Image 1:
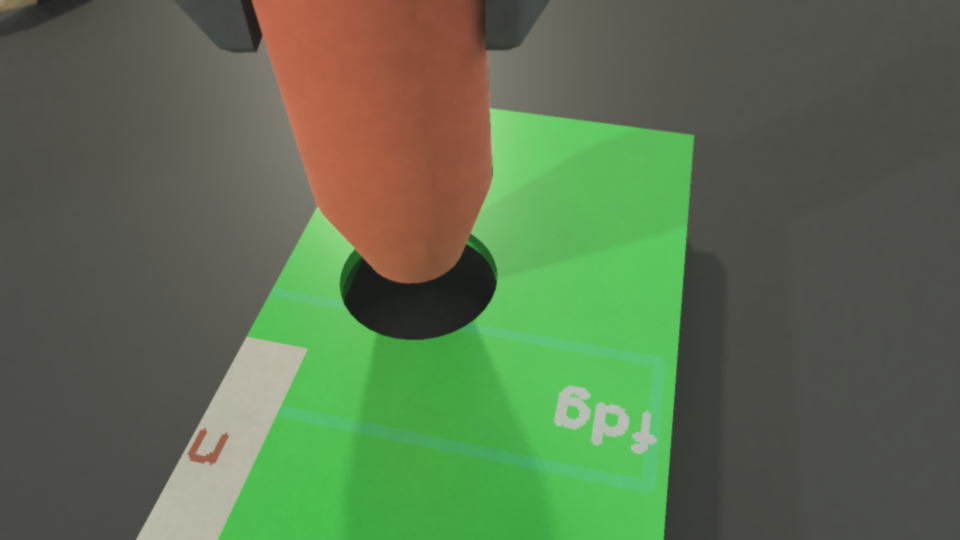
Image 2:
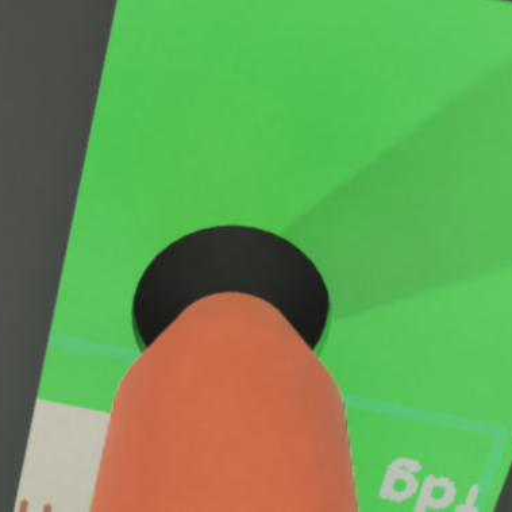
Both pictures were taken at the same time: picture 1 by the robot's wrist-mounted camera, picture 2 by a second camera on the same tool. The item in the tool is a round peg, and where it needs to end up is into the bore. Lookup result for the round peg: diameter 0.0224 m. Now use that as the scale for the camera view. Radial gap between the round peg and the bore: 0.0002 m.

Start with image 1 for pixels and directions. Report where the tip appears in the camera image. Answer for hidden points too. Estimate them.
x=415, y=244
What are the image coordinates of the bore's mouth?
x=418, y=276
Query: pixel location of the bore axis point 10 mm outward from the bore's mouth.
x=413, y=227
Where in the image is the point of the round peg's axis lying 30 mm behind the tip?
x=382, y=61
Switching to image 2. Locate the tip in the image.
x=231, y=347
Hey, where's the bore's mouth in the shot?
x=231, y=317
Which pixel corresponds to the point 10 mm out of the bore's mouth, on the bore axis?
x=232, y=362
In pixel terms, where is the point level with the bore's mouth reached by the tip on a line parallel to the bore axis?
x=231, y=317
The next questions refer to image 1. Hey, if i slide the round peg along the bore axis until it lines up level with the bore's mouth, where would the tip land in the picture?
x=418, y=276
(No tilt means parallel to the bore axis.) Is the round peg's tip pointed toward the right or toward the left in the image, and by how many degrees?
Toward the right, 2°
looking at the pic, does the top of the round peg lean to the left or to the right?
left
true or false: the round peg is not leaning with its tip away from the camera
false
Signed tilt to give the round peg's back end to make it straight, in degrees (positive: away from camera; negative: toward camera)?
+3°
